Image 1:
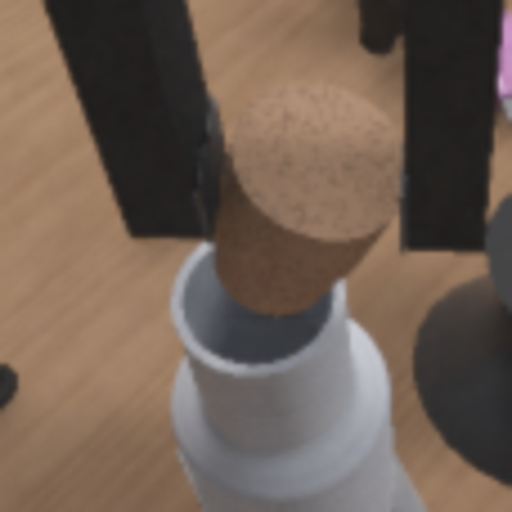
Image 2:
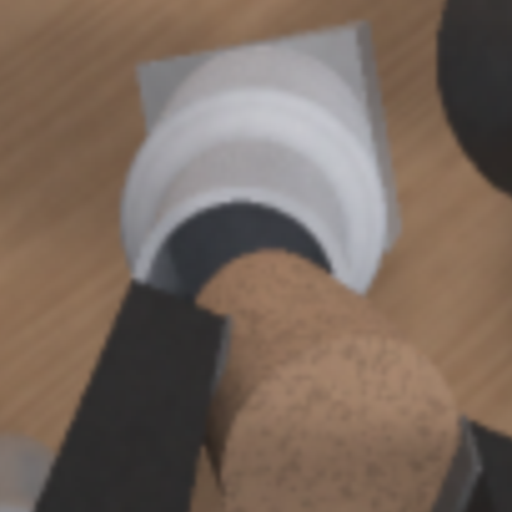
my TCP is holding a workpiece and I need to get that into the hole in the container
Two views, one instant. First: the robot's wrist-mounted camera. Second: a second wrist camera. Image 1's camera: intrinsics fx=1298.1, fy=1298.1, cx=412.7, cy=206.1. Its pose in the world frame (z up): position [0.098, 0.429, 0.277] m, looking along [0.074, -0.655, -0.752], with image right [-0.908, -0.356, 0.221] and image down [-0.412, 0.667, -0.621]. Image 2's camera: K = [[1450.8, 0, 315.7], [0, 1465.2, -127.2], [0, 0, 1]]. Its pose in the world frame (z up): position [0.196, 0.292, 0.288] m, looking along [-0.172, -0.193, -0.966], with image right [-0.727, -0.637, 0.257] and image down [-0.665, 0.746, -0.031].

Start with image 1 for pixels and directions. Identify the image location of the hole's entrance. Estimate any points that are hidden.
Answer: (258, 296)

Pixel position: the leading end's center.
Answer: (272, 260)

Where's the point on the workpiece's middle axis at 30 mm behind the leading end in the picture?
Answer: (318, 166)

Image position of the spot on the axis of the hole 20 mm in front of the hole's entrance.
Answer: (244, 236)

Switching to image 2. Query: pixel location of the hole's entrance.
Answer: (240, 297)

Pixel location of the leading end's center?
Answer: (263, 326)

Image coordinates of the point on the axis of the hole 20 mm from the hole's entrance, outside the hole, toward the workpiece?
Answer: (232, 347)

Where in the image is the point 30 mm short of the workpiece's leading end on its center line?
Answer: (337, 446)

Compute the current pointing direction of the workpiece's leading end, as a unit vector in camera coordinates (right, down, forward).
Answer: [-0.30, -0.13, 0.95]

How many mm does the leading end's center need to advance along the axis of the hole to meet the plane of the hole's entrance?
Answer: 11 mm

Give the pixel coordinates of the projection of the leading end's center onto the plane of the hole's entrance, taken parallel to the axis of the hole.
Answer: (266, 300)

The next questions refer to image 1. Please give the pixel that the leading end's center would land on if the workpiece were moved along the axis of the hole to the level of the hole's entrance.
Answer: (278, 292)

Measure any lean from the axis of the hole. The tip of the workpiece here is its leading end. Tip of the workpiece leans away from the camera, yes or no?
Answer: Yes

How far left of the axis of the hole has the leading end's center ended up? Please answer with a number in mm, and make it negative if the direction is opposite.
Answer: -3

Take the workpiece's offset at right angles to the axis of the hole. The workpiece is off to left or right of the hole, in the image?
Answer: Right
